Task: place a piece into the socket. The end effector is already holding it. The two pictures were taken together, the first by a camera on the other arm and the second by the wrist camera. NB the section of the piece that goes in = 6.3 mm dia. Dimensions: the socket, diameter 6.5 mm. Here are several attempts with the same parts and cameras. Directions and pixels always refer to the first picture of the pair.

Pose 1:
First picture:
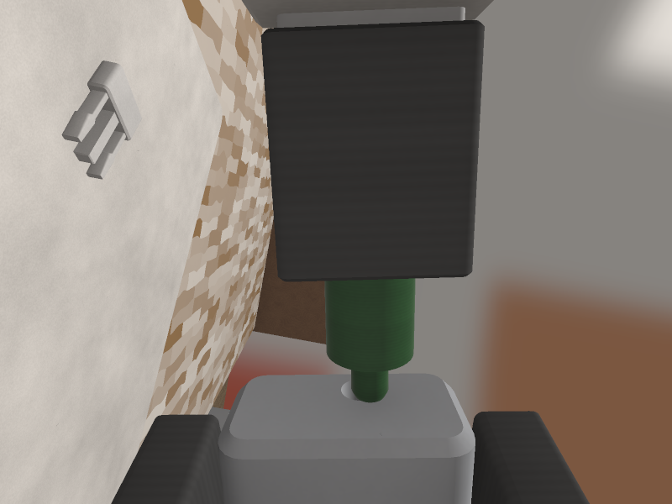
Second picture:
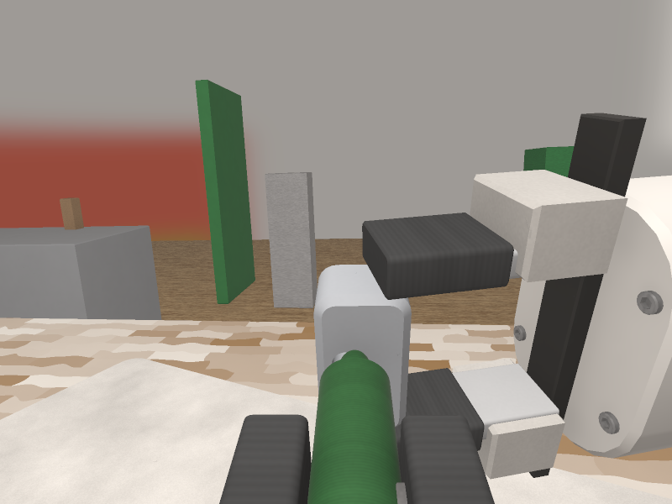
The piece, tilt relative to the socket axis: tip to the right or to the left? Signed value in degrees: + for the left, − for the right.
0
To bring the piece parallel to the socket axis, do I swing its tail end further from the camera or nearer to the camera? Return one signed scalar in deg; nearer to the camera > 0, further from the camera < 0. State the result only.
0
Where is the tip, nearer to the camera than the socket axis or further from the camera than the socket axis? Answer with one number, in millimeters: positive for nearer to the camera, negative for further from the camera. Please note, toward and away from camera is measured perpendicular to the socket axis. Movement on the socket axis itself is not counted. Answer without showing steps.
2
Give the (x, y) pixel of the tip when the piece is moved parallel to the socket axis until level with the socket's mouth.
(369, 395)

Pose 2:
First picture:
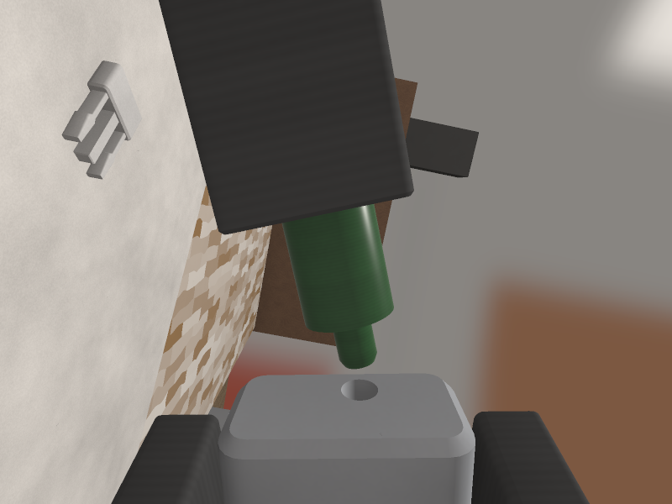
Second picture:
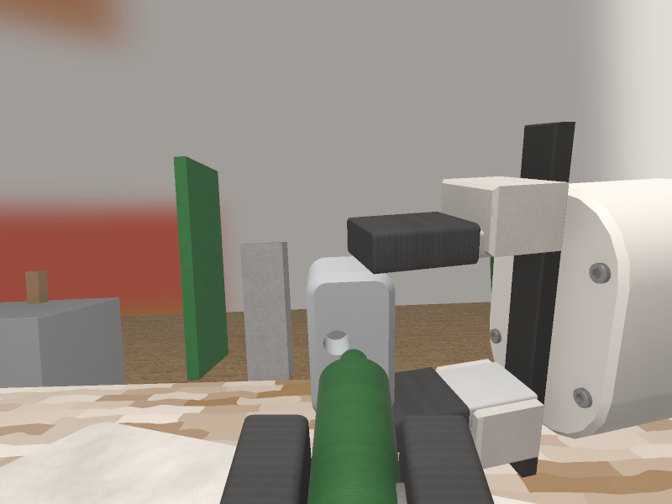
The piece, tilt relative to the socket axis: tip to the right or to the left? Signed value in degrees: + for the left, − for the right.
-11
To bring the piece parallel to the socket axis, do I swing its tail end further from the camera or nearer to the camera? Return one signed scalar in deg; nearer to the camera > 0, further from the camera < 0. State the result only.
4
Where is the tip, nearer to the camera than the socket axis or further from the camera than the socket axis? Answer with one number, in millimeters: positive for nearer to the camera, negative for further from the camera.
3
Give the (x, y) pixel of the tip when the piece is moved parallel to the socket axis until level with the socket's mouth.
(359, 401)

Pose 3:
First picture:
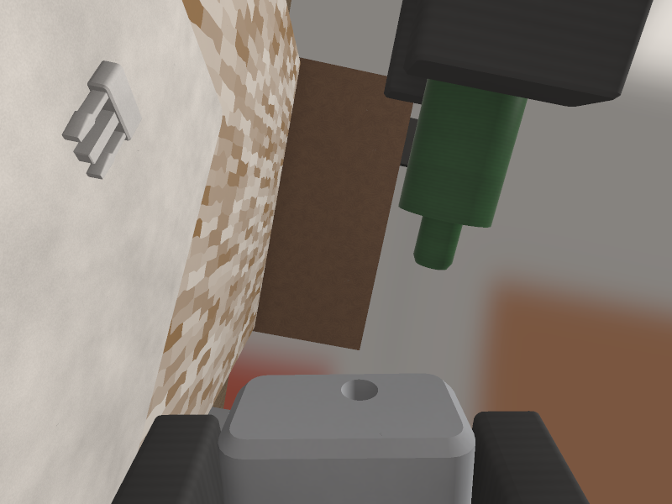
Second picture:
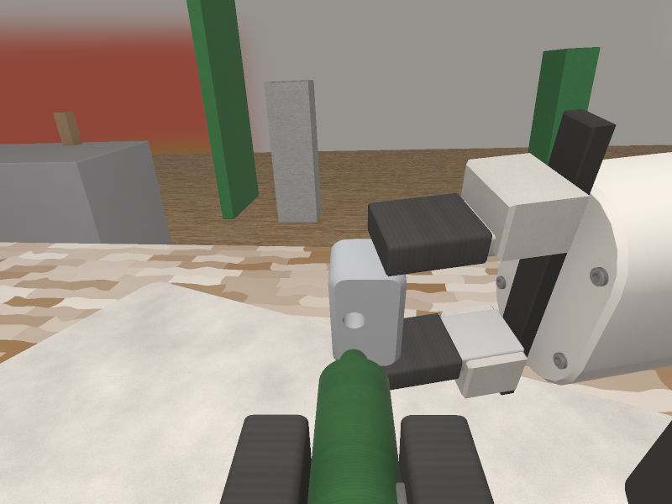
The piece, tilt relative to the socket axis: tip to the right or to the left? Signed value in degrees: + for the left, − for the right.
12
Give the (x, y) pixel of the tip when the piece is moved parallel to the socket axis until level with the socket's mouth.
(426, 388)

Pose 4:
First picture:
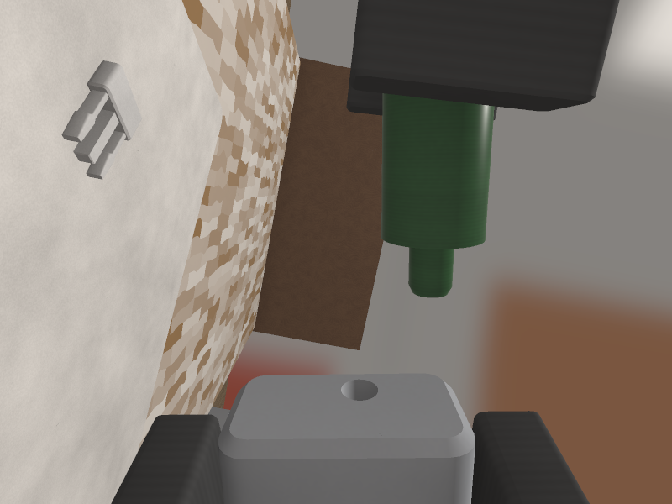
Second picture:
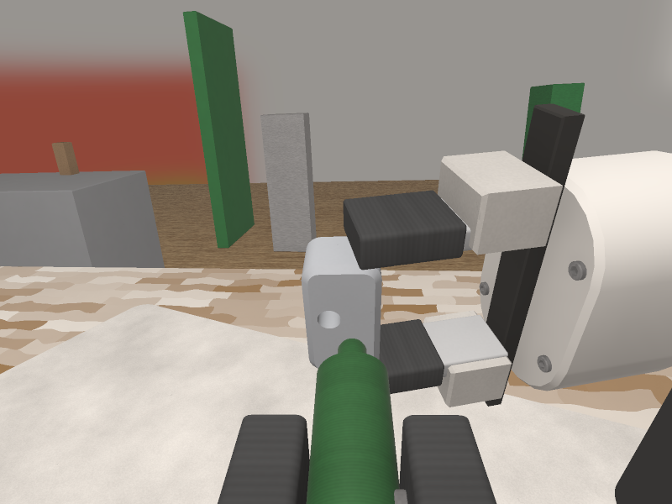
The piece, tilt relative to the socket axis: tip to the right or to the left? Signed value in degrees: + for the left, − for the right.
0
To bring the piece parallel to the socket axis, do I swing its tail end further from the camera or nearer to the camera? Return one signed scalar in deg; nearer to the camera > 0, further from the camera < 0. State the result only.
0
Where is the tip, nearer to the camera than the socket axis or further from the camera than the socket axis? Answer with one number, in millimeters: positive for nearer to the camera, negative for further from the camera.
5
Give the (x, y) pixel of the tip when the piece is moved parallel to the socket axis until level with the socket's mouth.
(425, 411)
